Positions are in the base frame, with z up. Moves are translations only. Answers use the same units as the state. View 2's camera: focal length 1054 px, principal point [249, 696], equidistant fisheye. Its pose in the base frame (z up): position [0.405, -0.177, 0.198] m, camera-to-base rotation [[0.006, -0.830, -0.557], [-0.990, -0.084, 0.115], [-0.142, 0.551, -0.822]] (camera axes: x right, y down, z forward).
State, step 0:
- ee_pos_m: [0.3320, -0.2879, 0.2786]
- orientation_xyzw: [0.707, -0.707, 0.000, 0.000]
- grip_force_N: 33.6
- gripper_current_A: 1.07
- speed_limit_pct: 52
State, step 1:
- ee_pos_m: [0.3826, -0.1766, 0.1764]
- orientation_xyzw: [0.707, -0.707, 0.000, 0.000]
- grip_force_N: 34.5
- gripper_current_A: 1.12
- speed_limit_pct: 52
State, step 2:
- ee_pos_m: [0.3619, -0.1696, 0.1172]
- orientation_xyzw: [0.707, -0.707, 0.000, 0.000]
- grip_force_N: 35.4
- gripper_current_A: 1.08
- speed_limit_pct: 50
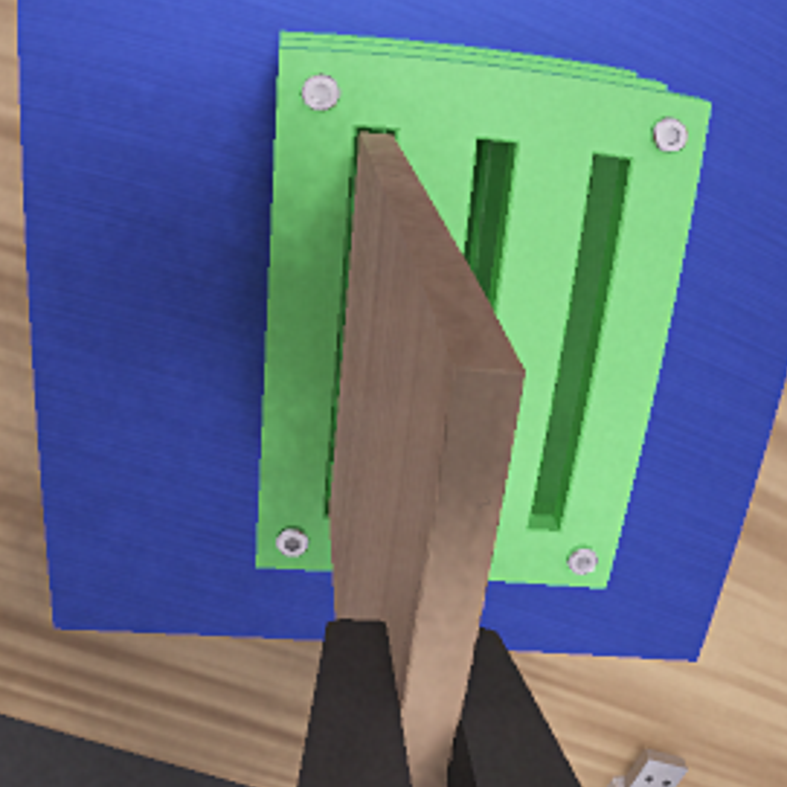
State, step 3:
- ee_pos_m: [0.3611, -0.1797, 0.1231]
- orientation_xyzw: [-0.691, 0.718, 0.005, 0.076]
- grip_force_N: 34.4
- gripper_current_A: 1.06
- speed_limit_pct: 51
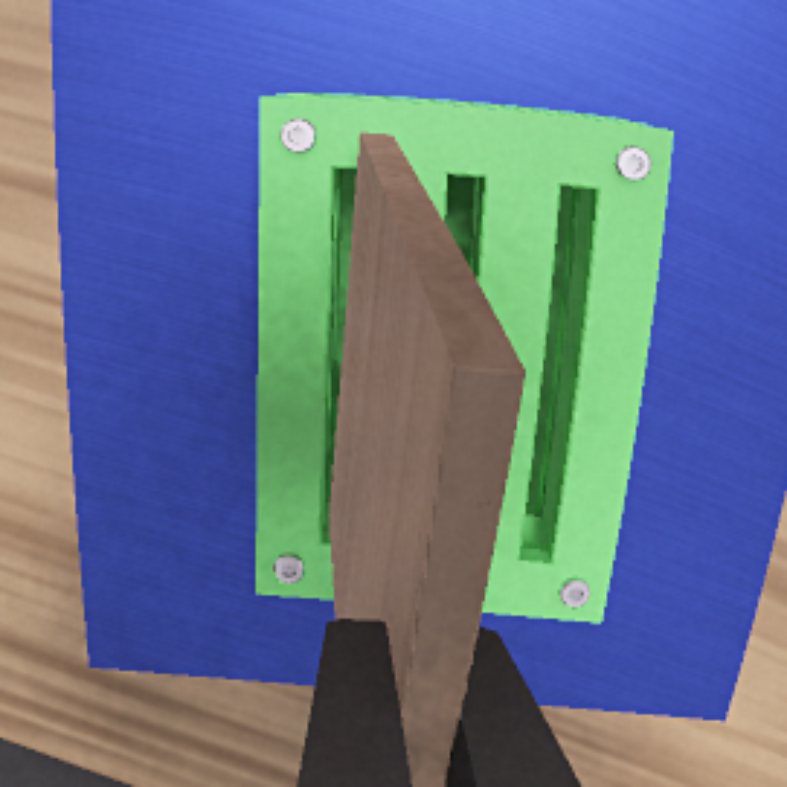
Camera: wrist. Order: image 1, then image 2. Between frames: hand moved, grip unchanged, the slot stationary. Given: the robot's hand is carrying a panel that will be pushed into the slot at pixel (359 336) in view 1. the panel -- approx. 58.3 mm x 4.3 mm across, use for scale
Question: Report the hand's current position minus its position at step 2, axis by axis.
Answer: [-0.0008, -0.0101, 0.0059]
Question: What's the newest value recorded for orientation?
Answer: [-0.691, 0.718, 0.005, 0.076]
